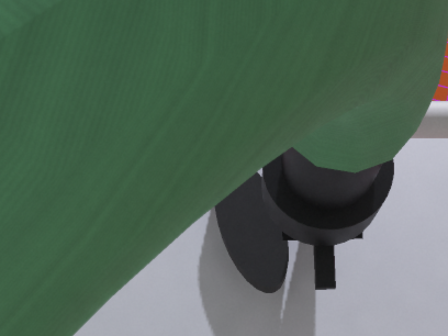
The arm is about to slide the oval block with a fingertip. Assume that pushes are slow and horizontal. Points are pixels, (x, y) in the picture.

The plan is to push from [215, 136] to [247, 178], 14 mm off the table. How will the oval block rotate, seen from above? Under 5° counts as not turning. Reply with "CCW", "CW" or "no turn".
CW

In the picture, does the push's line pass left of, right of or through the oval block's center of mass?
Right of it

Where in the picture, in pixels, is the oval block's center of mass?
[250, 225]
